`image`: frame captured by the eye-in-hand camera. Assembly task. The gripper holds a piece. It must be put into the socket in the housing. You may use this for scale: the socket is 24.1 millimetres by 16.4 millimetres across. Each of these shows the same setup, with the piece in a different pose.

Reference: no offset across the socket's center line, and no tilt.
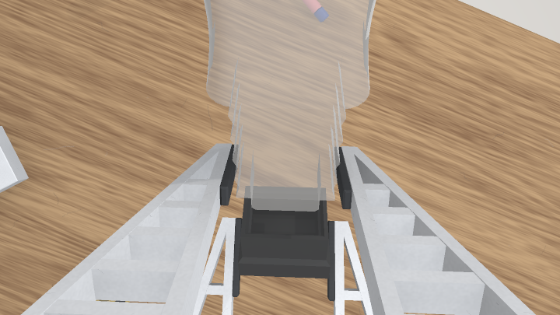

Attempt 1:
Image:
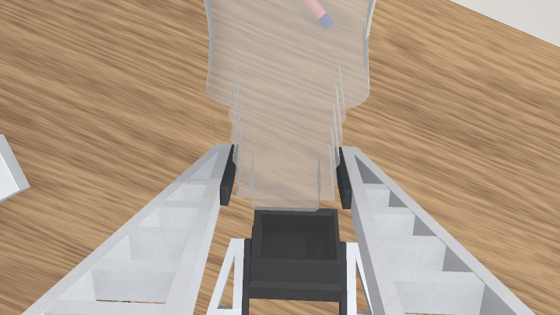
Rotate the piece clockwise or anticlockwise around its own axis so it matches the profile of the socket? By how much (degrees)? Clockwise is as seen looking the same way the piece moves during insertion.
0.0 degrees

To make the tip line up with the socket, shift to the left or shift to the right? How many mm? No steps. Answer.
Right, 4.0 mm

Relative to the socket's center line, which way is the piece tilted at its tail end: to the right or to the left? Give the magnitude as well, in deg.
0.0 degrees

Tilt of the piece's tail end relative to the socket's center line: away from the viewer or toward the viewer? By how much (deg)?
0.0 degrees

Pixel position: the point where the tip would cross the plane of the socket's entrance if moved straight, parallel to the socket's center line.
(284, 215)

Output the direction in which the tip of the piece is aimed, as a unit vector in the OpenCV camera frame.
[0.02, 0.74, 0.67]

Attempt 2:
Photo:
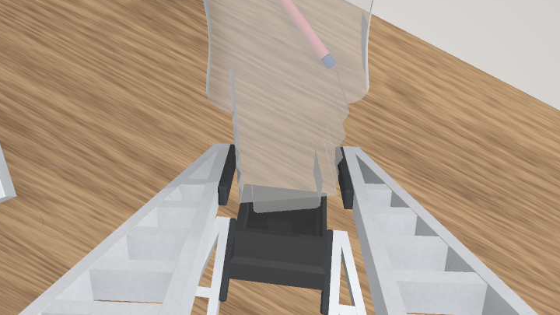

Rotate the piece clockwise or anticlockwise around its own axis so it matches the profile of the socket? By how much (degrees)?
Clockwise, 10.9 degrees

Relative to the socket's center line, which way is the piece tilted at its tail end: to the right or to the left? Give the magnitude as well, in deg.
Left, 3.2 degrees

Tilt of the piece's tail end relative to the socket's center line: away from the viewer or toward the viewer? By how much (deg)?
Toward, 8.9 degrees

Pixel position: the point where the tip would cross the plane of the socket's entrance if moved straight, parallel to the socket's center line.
(283, 204)

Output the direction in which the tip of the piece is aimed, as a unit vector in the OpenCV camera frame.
[0.02, 0.74, 0.67]

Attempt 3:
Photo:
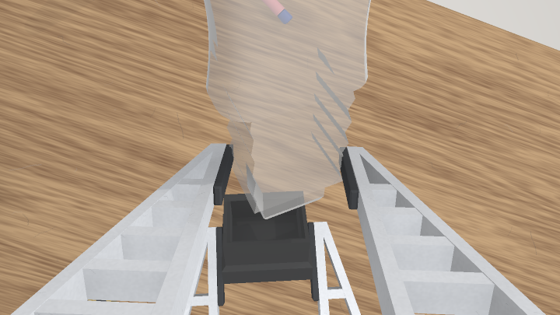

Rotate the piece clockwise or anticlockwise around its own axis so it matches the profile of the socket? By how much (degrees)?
Clockwise, 20.6 degrees

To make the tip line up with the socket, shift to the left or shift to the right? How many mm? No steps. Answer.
Left, 6.9 mm

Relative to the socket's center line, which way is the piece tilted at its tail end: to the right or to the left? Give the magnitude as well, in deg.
0.0 degrees

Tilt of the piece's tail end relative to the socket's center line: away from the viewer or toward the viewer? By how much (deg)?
0.0 degrees

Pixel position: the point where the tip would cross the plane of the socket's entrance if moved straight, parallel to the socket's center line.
(284, 216)

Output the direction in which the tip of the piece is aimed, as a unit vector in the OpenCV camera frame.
[0.02, 0.74, 0.67]

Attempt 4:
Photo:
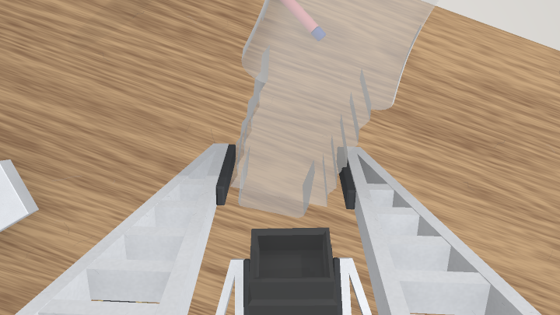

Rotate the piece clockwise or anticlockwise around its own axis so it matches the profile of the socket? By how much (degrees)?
Anticlockwise, 1.7 degrees

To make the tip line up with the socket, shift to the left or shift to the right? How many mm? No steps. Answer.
Right, 5.8 mm

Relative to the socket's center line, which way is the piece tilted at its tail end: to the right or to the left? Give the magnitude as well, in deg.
Right, 18.2 degrees

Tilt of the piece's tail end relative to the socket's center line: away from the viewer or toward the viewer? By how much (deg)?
Away, 5.6 degrees

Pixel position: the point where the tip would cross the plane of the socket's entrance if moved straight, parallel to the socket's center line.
(273, 241)

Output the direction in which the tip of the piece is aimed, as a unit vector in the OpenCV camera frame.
[-0.25, 0.79, 0.57]

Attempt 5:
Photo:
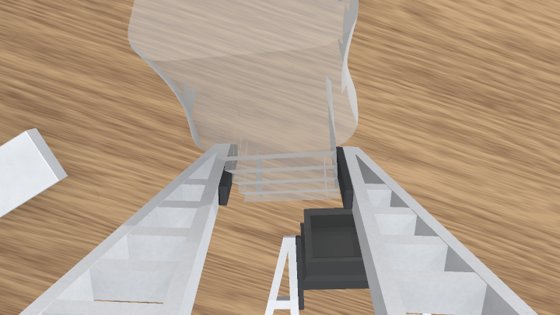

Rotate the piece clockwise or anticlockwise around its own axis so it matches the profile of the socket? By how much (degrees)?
Anticlockwise, 2.2 degrees

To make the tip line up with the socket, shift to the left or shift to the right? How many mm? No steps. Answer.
Right, 17.8 mm

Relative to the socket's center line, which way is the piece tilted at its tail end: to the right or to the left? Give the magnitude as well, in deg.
Left, 4.3 degrees

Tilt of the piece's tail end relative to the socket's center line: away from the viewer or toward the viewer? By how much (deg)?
Toward, 11.1 degrees

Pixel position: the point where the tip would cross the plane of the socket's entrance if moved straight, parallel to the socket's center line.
(296, 219)

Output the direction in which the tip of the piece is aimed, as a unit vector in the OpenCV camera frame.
[0.17, 0.51, 0.84]
